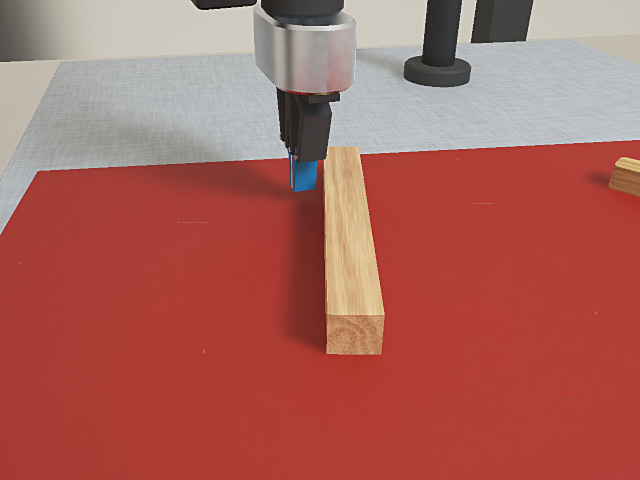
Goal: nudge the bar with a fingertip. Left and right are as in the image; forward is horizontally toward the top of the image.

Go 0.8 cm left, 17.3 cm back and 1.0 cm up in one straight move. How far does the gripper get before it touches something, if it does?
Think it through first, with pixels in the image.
Path of the gripper's tip: (302, 186) to (280, 305)
Height above the table: 1.3 cm to 2.3 cm
Nothing is in the way.
Answer: All the way
